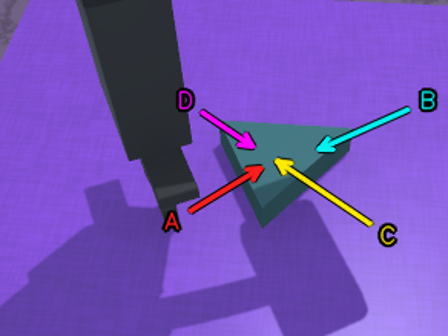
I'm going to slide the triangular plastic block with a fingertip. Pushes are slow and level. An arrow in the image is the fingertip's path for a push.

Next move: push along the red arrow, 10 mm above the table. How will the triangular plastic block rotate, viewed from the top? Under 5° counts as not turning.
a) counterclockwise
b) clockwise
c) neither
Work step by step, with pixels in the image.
The push goes from (190, 210) to (260, 168).
In the image, it goes mostly right.
The center of mass is at (277, 161).
The push's line passes through the center of mass.
Pushing right, through the center of mass, slides it with almost no turn.
Answer: c
